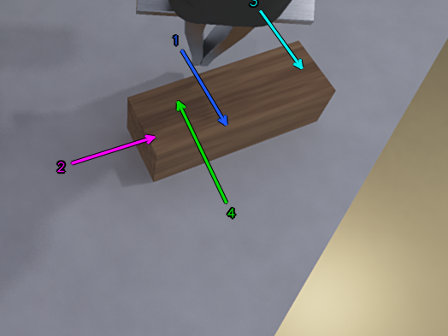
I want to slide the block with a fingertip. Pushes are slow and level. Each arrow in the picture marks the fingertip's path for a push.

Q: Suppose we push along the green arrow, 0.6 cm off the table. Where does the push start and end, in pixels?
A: From (226, 202) to (178, 102)

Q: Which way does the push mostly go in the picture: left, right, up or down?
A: up

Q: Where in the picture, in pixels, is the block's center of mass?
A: (227, 110)

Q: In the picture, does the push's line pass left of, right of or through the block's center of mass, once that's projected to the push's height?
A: Left of it

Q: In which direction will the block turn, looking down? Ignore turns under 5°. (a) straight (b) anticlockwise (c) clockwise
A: c
